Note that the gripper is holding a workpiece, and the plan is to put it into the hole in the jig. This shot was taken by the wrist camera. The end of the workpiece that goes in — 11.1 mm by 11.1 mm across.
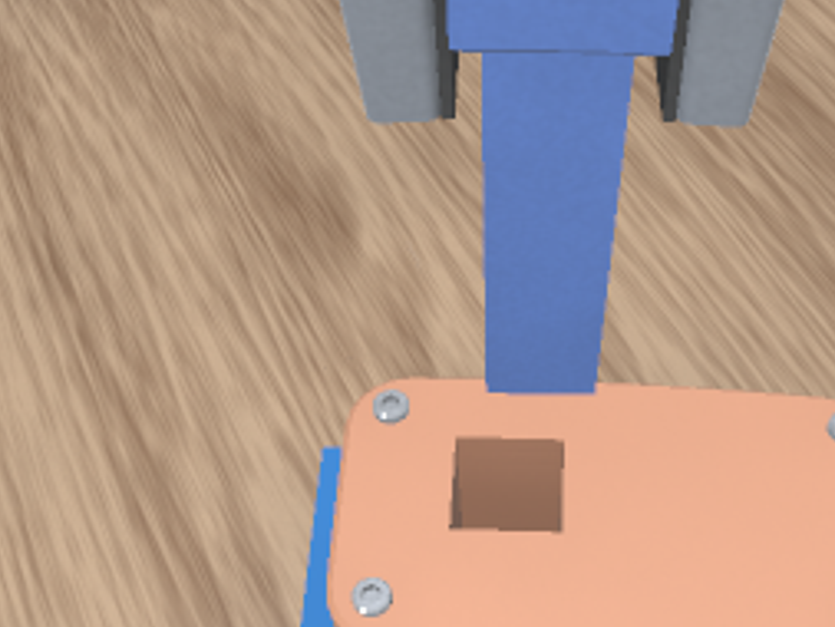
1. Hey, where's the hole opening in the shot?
(507, 483)
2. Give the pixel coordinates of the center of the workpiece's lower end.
(539, 356)
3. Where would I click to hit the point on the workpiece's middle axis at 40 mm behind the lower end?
(554, 56)
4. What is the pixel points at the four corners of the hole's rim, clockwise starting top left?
(455, 437), (564, 440), (562, 532), (449, 529)
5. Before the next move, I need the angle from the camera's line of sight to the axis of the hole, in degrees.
32°
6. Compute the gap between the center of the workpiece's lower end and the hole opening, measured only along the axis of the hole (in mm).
16 mm
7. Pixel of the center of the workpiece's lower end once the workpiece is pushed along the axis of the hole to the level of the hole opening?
(537, 440)
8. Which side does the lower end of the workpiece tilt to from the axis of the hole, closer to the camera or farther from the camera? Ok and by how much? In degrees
0°
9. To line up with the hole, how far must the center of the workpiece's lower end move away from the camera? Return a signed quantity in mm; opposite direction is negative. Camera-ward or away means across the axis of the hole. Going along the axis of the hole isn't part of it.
-6
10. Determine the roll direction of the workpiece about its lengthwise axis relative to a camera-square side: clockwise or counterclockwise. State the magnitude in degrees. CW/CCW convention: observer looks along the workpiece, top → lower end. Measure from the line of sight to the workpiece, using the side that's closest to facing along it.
counterclockwise, 3°
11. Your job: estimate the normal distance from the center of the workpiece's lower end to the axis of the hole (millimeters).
7 mm
